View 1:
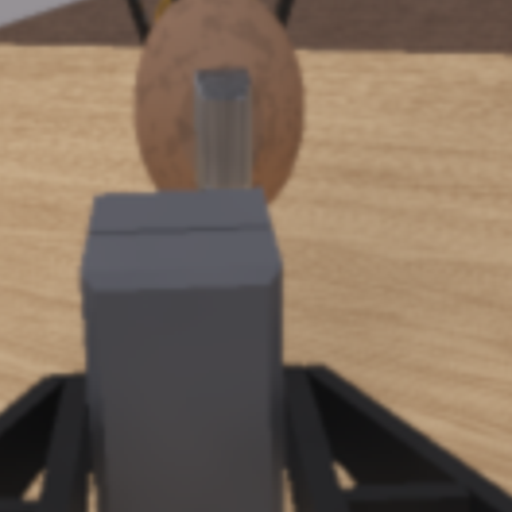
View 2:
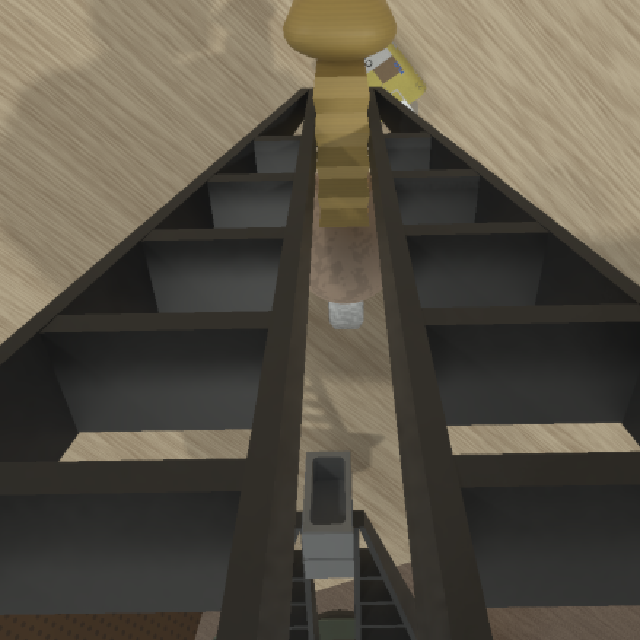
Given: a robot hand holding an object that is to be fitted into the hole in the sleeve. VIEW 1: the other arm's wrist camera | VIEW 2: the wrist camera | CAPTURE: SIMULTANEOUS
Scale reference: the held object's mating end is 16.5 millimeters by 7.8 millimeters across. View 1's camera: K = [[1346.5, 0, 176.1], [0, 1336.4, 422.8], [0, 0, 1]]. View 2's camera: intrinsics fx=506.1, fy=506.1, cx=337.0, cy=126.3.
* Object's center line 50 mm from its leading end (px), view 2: (341,120)
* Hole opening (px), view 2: (328,488)

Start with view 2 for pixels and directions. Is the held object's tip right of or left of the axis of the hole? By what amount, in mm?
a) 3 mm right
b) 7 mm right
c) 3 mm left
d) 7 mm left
b
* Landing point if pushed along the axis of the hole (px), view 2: (350,489)
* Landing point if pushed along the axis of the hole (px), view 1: (257,309)
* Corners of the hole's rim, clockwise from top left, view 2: (312,457), (344,456), (345,524), (309,524)
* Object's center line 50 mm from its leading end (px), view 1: (213,79)
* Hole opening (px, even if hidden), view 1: (183,315)
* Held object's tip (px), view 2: (346,309)
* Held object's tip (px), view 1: (225,144)
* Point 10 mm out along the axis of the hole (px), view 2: (326,467)
